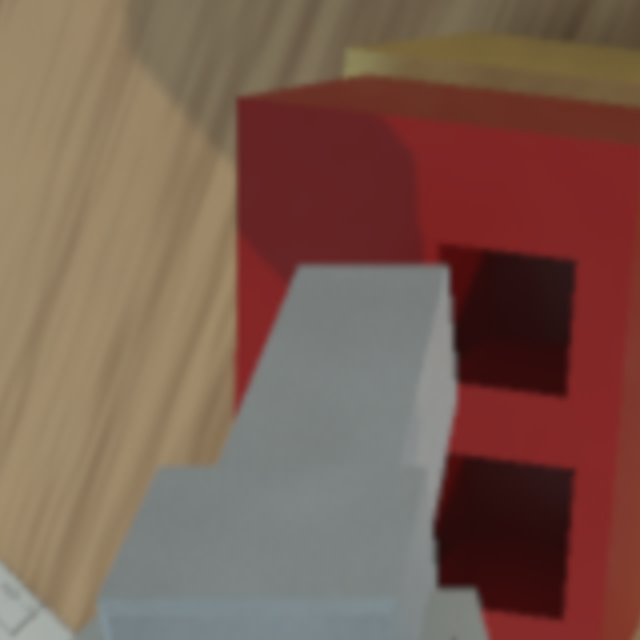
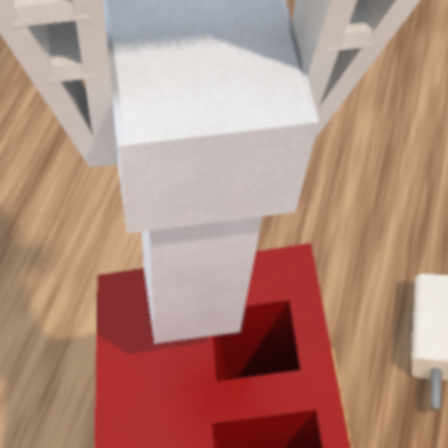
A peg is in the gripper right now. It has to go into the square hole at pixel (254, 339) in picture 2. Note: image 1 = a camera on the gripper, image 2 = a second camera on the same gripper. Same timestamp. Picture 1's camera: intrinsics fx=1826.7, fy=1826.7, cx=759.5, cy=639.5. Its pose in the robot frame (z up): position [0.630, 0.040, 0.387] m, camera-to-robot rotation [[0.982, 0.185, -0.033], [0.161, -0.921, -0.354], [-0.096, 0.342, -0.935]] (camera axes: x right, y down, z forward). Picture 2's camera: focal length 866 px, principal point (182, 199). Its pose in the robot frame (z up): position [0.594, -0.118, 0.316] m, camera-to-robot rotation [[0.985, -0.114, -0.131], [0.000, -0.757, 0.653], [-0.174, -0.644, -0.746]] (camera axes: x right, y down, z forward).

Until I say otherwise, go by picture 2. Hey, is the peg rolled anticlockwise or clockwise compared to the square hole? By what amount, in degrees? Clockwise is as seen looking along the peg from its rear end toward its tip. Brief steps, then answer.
Across its tip, its midline runs from (149, 303) to (232, 292)
Matched to the square hole, that would run from (148, 300) to (232, 295)
So it's rolled about 4° anticlockwise
Final answer: Anticlockwise, 4 degrees

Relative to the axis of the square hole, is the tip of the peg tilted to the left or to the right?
Left

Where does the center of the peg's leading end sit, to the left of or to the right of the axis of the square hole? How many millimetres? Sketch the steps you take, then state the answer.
Tip at (190, 297), square hole at (254, 339)
Gap along the axis ≈ 19.3 mm
Pushed straight in, it lands at (204, 344)
Its miss has a component of 49.0 px to the left
Scale that way ≈ 4.37 px/mm
Offset = 49.0 / 4.37 = 11.2 mm
Final answer: Left, 11.2 mm

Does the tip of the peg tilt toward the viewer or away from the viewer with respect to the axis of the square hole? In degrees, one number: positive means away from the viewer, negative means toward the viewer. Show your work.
Tip at (190, 297)
50 mm back along its center line: (197, 179)
If it were straight, that would be at (141, 133)
The difference has a component of 49.9 px toward the viewer
At about 4.28 px/mm, that's 49.9 / 4.28 = 11.7 mm
Its rear end leans asin(11.7 / 50) = 14° that way, so its tip points away from the viewer
Final answer: 14
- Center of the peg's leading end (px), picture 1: (379, 333)
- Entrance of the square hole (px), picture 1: (503, 321)
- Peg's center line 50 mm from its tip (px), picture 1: (320, 534)
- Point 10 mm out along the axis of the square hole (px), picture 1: (485, 335)
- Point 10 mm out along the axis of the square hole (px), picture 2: (248, 315)
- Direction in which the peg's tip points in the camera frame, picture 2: [-0.01, 0.49, 0.87]
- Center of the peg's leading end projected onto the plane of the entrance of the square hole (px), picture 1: (421, 307)
